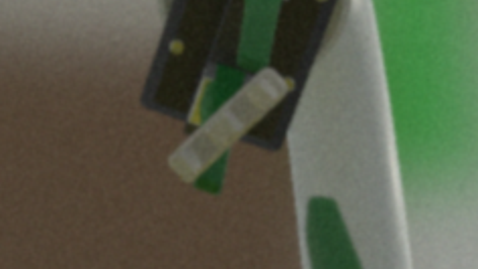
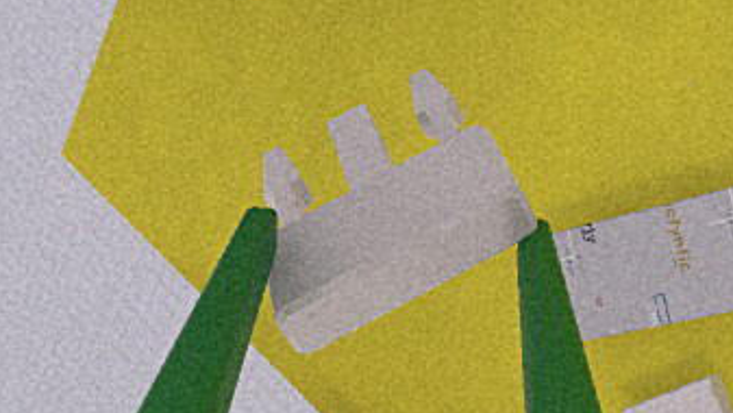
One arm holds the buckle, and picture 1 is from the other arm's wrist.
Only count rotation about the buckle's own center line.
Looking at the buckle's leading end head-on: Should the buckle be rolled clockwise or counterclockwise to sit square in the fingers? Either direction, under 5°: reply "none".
Counterclockwise
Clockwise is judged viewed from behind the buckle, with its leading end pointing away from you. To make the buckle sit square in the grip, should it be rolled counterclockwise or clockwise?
Clockwise
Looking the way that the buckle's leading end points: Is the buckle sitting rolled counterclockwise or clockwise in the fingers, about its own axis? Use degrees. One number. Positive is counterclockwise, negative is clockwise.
27
